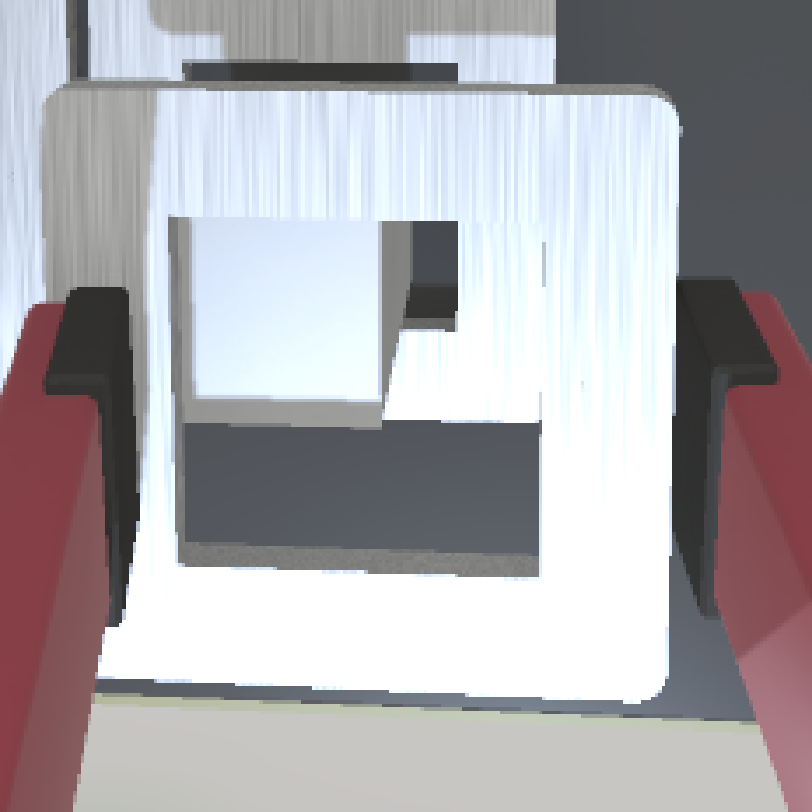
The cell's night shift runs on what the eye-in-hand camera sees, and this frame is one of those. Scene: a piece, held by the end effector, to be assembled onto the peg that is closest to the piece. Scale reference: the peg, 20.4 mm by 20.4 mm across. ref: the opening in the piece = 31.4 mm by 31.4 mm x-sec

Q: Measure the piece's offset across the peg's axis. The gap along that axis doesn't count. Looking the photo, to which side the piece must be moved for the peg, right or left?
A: Left
